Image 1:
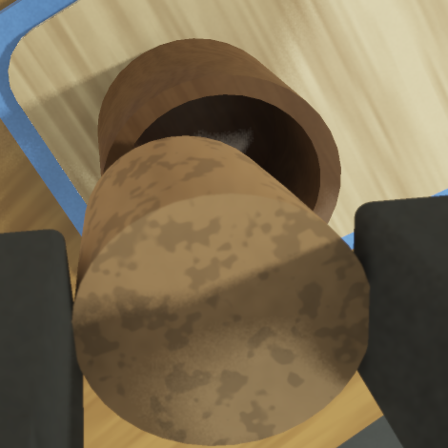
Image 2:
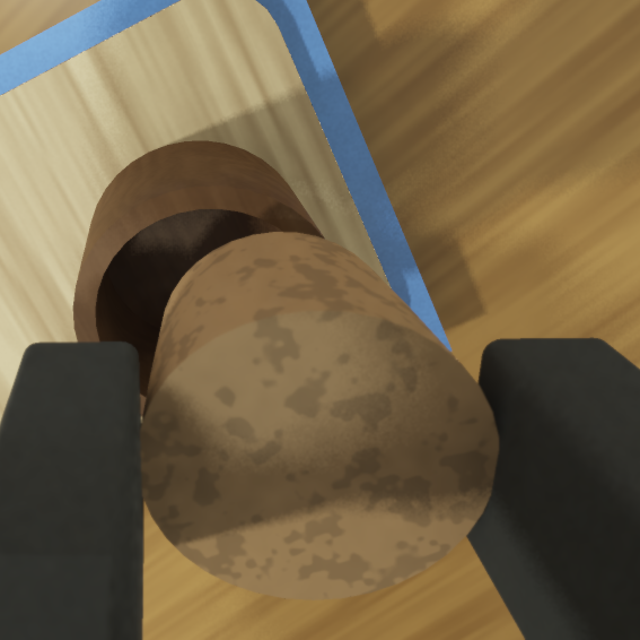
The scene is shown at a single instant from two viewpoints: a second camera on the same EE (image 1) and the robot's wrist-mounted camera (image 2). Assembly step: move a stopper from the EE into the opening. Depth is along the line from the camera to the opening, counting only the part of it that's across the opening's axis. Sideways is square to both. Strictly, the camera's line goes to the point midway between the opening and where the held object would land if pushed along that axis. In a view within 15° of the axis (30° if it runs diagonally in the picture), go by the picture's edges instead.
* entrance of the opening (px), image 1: (219, 187)
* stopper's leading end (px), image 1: (180, 226)
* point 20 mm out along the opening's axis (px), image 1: (252, 252)
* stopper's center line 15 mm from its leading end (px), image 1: (201, 281)
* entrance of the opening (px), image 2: (208, 316)
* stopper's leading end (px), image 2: (276, 338)
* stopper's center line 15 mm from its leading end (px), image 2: (295, 407)
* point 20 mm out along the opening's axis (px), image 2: (222, 394)
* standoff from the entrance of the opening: 9.2 mm
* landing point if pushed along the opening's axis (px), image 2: (265, 307)
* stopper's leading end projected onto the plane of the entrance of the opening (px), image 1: (171, 199)
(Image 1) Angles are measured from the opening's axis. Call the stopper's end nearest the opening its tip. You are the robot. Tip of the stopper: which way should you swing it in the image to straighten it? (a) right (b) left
a
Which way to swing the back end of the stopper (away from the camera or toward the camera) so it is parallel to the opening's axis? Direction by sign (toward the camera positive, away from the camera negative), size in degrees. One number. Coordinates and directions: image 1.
-1.0
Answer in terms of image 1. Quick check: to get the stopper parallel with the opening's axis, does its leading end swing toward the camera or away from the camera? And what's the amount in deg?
toward, 1.0°
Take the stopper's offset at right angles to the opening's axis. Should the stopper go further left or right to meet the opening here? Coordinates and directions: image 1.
right
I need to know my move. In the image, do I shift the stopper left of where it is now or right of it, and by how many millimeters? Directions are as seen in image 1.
Right of it, 8.3 mm
